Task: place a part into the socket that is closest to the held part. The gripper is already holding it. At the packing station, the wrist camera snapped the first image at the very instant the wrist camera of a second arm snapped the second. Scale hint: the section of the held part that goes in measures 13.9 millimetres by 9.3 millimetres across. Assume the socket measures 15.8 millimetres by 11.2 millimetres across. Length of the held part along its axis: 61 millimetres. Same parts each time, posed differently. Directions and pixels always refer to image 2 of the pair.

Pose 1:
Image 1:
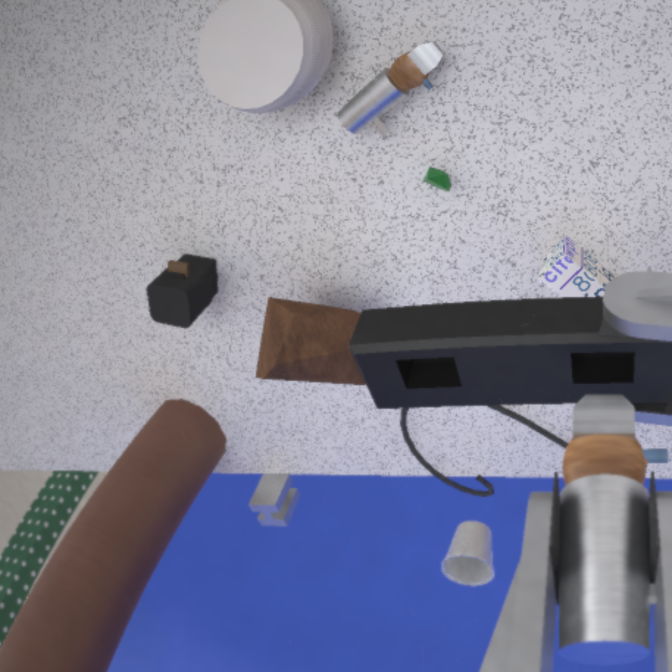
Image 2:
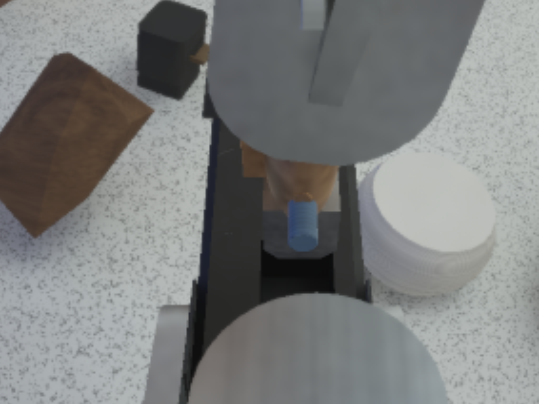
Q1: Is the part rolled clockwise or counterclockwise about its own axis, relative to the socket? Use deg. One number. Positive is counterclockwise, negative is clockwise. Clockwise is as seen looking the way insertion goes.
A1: 0.0
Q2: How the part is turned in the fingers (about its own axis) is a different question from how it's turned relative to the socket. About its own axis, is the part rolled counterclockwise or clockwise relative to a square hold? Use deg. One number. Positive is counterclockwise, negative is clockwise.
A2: 0.0
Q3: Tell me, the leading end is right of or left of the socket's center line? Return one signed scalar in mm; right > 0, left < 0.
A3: 0.0
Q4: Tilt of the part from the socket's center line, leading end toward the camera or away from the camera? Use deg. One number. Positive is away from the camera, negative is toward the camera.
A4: 0.0
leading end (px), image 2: (298, 233)
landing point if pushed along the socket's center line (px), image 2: (297, 281)
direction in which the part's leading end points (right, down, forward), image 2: [0.05, 0.59, 0.80]

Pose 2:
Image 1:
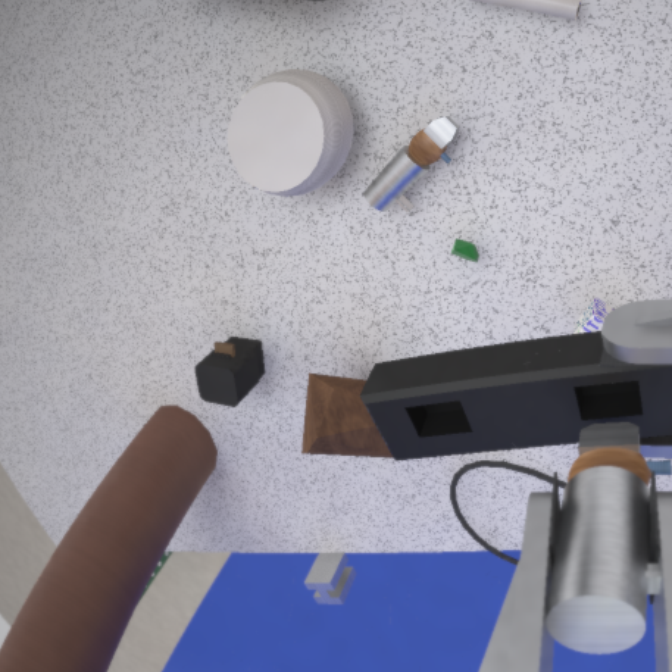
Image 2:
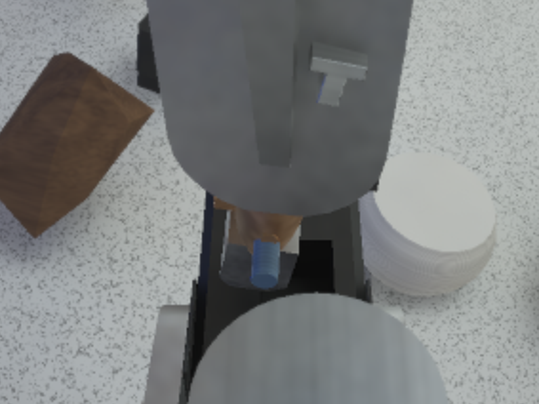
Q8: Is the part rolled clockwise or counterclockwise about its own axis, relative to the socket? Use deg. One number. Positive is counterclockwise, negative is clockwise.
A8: -2.3
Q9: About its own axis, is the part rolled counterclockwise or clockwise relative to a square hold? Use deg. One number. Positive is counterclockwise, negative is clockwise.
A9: 5.0
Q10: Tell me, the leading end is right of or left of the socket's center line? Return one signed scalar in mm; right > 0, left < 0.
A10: -6.9
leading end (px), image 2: (250, 264)
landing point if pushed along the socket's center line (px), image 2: (251, 280)
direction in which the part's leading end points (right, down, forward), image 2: [-0.15, 0.59, 0.80]

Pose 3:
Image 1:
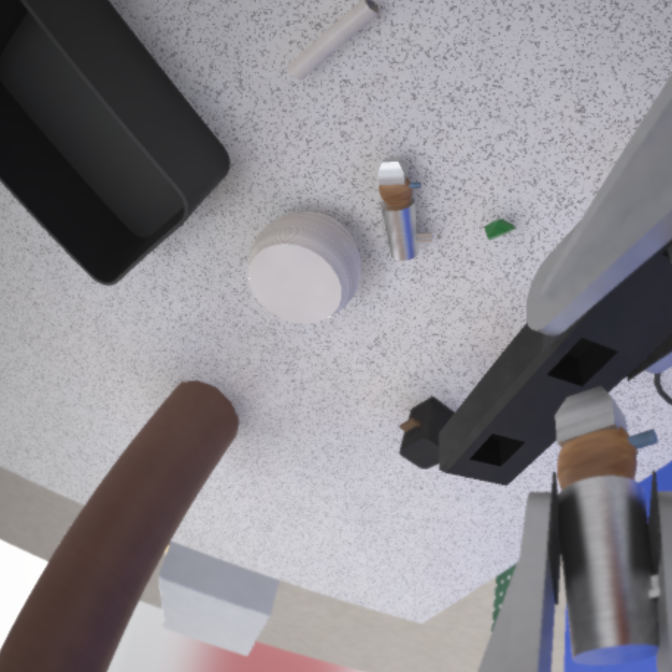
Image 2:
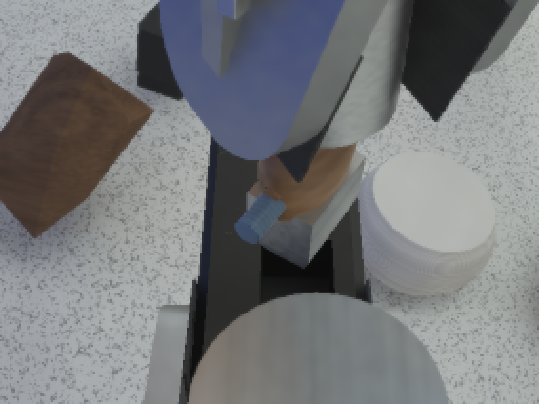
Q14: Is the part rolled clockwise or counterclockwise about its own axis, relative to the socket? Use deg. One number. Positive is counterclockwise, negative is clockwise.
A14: -31.1
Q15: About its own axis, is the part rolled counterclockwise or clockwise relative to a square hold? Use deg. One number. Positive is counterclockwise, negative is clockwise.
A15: 22.0
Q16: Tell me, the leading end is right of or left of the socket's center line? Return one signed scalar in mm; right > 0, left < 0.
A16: 0.3
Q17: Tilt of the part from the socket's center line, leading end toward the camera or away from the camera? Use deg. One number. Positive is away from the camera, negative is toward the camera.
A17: 0.2
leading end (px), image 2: (301, 237)
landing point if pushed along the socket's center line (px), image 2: (299, 285)
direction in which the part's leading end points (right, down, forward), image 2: [0.00, 0.59, 0.81]

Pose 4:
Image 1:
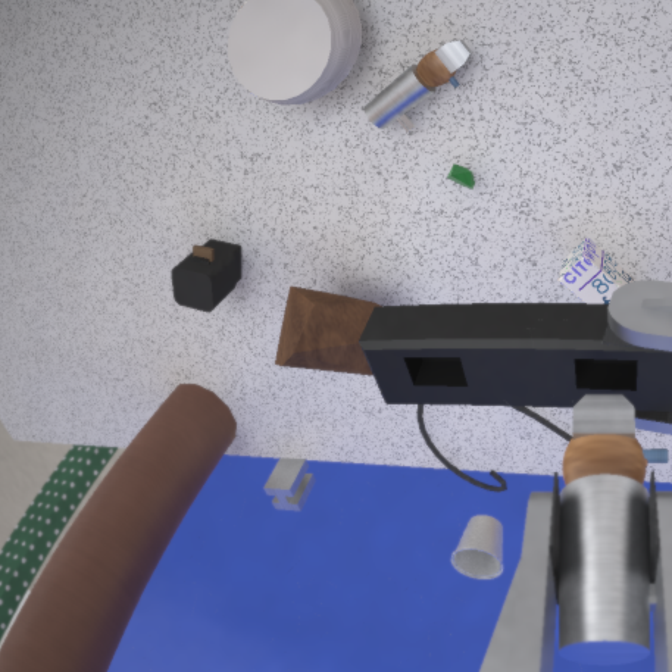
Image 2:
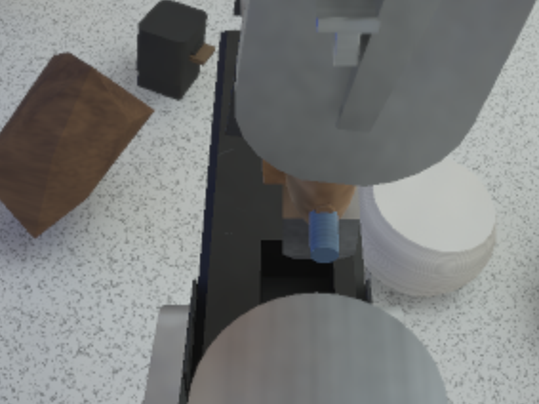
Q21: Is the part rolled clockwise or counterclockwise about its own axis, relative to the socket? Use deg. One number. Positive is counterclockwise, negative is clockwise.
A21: 0.0
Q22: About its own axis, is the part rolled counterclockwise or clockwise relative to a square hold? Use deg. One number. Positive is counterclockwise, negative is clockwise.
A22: 0.0
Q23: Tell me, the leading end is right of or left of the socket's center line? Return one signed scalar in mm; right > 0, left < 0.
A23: 2.4
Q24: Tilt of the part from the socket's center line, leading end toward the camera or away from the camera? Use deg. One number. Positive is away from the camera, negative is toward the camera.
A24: 3.6
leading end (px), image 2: (316, 233)
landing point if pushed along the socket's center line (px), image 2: (313, 281)
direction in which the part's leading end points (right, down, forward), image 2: [0.05, 0.54, 0.84]
